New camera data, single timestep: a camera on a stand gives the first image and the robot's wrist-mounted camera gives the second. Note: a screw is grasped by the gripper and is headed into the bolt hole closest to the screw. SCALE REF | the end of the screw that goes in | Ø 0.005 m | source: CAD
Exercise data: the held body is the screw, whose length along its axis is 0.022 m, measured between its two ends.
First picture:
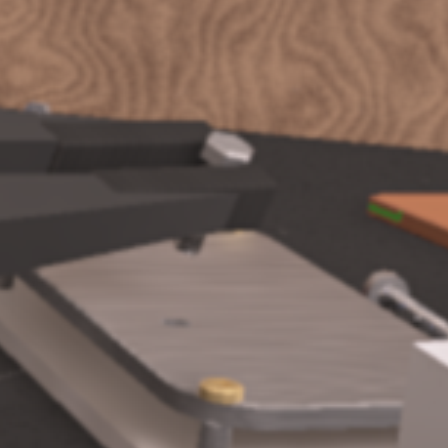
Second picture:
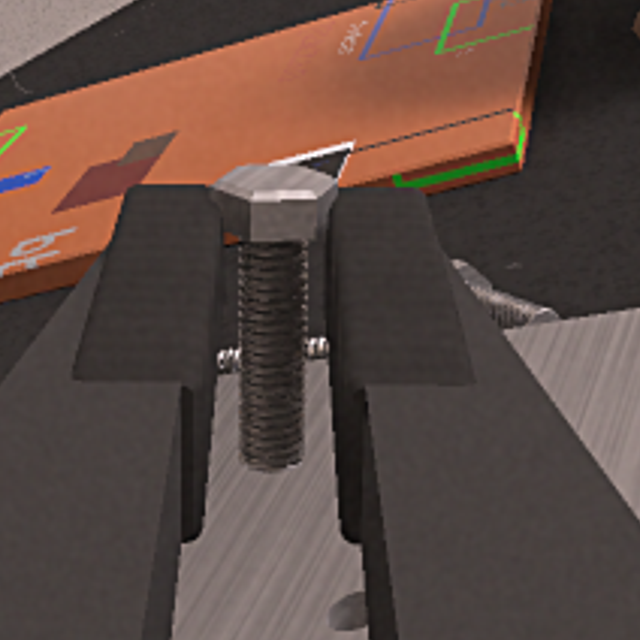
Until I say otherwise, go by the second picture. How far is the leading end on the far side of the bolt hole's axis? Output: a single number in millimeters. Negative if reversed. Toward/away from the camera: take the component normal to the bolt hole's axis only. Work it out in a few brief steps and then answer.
The second picture: leading end at [271, 459], bolt hole at [358, 609]
The first picture: leading end at [186, 248], bolt hole at [175, 322]
Let g be the gap along the axis, d the offset away from the second picture's camera, and s the offset to the right in the second picture
s ≈ -2.2 mm
In the second picture it looks 12.3 mm out along the axis: 0.86 g + 0.5 d = 12.3
In the first picture it looks 0.2 mm across the axis (right is positive): 0.6 d + 0.8 s = 0.2
Solving: g = 12.4 mm, d = 3.3 mm
So: 3.3
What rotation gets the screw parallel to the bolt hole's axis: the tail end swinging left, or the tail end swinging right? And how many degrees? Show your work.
Leading end at [271, 459]
20 mm back along its center line: [274, 198]
If it were straight, that would be at [178, 215]
The difference has a component of 95.7 px right
At about 14.31 px/mm, that's 95.7 / 14.31 = 6.7 mm
Its tail end leans asin(6.7 / 20) = 20° that way, so its leading end points left
So: 20° left
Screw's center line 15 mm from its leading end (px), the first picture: [217, 175]
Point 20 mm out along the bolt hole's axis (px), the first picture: [189, 210]
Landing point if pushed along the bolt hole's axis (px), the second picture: [324, 600]
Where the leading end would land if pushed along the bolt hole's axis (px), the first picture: [177, 317]
